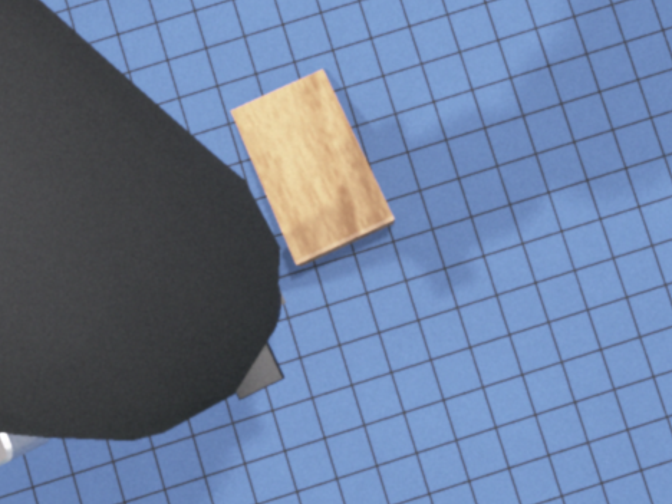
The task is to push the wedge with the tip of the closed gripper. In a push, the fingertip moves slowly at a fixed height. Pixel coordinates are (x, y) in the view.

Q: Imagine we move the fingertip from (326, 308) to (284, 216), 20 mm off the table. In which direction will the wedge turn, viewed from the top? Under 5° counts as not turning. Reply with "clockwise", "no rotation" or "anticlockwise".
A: clockwise
